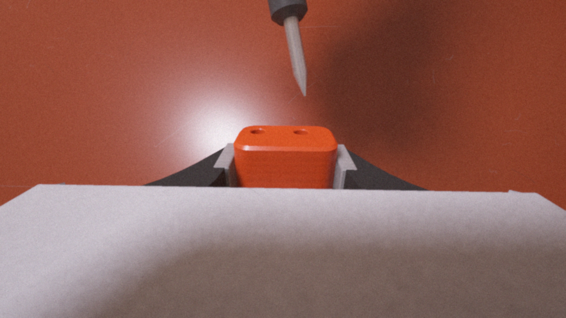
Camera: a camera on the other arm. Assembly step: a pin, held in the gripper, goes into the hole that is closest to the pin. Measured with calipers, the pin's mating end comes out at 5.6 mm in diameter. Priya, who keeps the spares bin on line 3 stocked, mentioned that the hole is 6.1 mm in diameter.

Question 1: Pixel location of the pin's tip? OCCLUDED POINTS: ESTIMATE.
[304, 96]
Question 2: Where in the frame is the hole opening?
[301, 131]
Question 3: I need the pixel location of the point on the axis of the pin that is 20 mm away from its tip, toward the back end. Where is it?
[294, 42]
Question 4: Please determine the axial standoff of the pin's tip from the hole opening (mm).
13.7
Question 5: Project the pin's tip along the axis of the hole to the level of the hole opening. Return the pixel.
[303, 129]
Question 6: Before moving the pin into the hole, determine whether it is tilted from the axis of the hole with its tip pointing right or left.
right
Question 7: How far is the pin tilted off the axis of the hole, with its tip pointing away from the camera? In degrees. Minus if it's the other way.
-17
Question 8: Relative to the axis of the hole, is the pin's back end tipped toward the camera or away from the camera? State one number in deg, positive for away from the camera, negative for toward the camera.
17
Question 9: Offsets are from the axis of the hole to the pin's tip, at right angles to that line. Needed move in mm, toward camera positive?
2.7 mm
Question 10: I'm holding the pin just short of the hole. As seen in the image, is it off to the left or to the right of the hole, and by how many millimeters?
To the right, 0.8 mm
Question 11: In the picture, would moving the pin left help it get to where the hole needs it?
Yes
